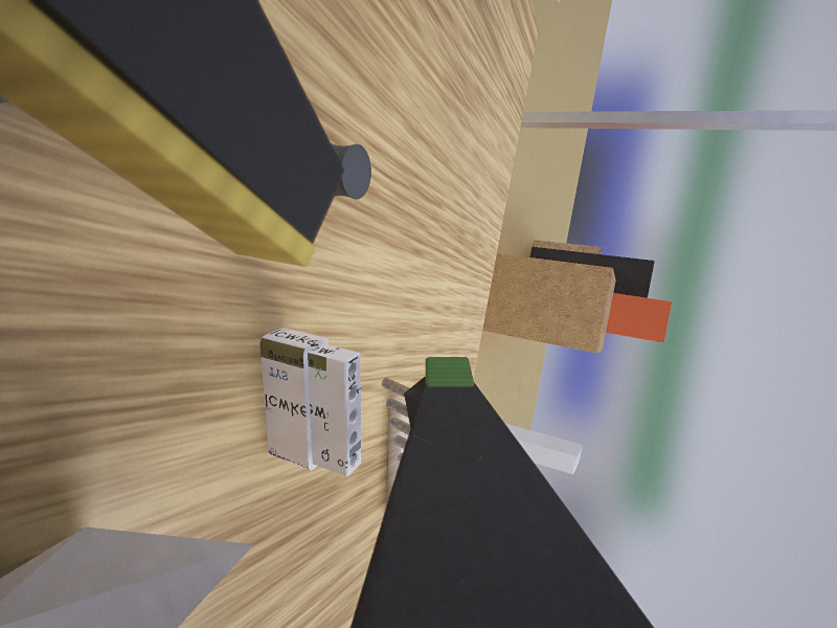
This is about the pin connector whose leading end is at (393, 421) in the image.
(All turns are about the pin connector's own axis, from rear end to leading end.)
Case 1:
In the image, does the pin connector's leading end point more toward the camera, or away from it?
Away

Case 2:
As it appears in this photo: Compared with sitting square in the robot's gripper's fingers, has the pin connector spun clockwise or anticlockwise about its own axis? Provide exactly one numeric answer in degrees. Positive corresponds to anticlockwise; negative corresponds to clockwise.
11.8

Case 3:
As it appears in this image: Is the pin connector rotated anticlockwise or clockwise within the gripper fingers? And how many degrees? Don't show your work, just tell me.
Anticlockwise, 11.8 deg

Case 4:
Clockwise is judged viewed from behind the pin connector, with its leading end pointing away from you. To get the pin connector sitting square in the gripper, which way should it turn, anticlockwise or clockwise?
Clockwise

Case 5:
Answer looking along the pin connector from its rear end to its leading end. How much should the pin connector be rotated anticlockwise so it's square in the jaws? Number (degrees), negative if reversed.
-11.8
